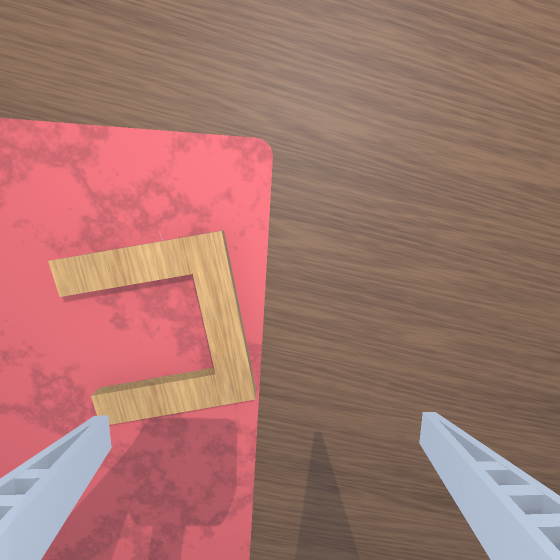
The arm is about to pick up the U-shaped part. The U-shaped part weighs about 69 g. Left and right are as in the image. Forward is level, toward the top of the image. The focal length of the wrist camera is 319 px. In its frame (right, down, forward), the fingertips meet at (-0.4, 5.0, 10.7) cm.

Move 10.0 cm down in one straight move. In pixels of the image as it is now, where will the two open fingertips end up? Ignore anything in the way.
(186, 328) and (348, 327)

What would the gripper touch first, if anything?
Nothing

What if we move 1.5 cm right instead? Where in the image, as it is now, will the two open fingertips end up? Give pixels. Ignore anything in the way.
(156, 430) and (464, 426)

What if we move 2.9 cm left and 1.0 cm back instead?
(23, 460) and (334, 455)

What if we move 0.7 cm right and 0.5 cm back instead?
(131, 444) and (438, 439)

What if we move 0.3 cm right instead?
(118, 431) and (429, 427)

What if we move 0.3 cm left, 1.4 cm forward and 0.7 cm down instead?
(107, 383) and (408, 380)

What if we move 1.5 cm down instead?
(129, 405) and (402, 402)

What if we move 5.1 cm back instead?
(124, 558) and (409, 551)
